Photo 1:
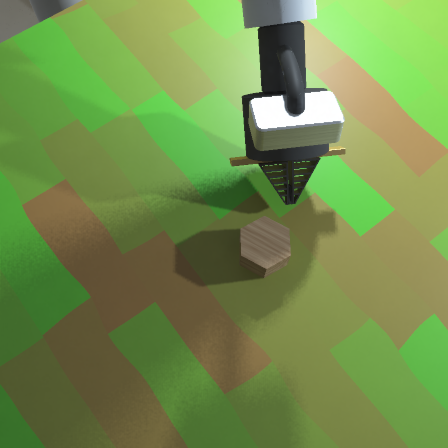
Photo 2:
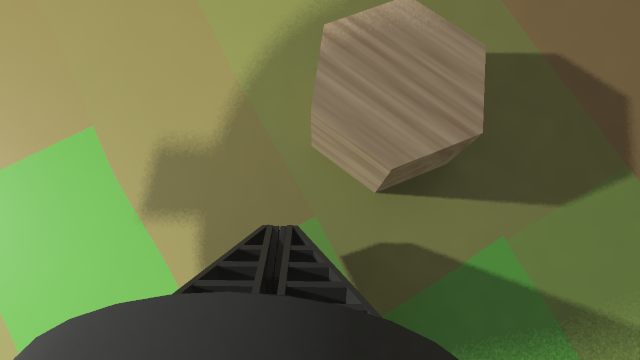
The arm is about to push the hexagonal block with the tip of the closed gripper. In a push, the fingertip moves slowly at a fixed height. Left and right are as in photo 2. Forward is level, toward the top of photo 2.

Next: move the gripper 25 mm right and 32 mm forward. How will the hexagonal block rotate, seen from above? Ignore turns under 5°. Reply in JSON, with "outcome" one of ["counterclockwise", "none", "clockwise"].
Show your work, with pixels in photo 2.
The push goes from (280, 236) to (364, 130).
In photo 2, it goes mostly up.
The center of mass is at (390, 100).
The push's line passes through the center of mass.
Pushing up, through the center of mass, slides it with almost no turn.
Answer: {"outcome": "none"}

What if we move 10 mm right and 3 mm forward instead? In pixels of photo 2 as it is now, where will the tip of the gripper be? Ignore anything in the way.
(314, 225)
